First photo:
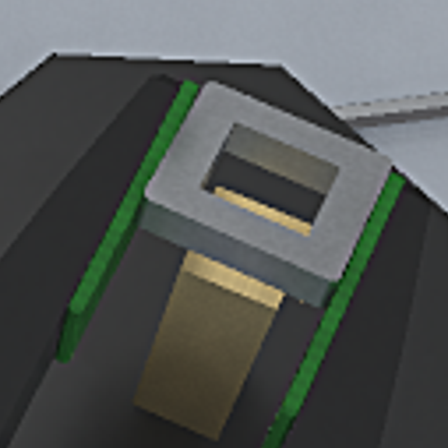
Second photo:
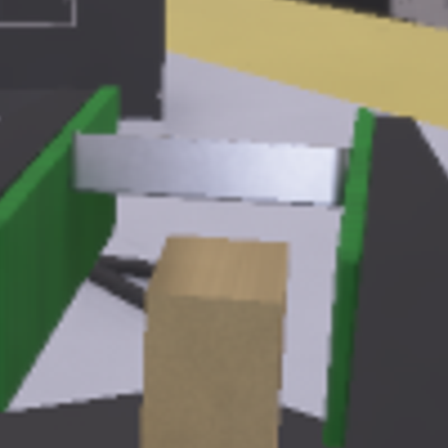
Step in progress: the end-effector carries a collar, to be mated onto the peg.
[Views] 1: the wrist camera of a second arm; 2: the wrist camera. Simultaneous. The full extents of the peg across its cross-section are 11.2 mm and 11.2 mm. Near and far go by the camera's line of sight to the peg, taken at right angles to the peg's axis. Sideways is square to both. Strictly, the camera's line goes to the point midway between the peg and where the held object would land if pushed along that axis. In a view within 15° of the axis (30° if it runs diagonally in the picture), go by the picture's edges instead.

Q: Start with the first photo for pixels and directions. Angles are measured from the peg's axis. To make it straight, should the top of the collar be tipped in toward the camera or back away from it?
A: It should be tipped 20 degrees in toward the camera.
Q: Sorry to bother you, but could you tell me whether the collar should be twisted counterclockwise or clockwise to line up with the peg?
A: Counterclockwise
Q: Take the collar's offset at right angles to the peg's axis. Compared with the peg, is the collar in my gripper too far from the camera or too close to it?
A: It's too far from the camera.
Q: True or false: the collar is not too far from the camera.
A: False
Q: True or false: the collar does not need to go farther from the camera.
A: True
